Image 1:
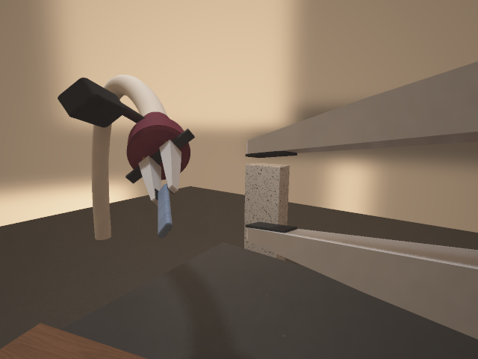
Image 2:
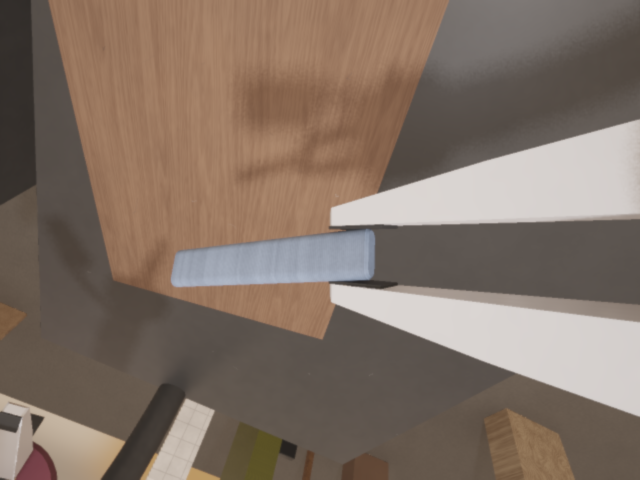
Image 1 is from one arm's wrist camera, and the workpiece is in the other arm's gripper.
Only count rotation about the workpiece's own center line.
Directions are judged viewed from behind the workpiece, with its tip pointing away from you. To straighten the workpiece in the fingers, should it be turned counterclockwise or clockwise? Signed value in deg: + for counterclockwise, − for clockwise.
16.1
